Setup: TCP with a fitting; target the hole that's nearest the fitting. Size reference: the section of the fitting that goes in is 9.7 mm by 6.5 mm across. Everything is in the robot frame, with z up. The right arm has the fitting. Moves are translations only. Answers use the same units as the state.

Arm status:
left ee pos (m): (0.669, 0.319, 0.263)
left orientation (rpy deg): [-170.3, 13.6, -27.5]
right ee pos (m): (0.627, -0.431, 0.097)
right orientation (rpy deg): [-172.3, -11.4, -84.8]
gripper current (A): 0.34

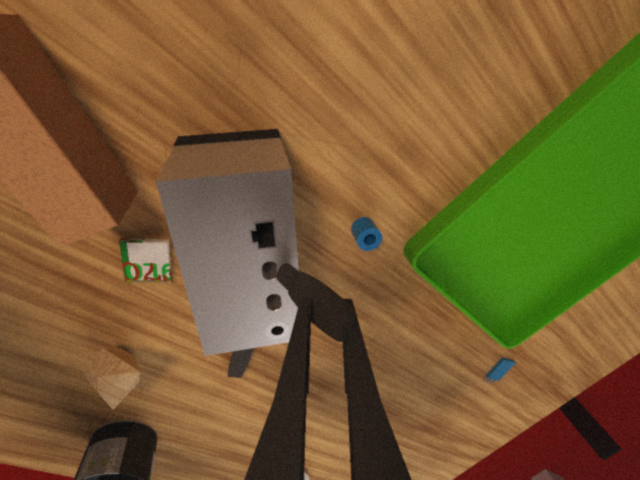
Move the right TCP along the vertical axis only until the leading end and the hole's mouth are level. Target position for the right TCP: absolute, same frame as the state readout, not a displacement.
(0.627, -0.431, 0.095)
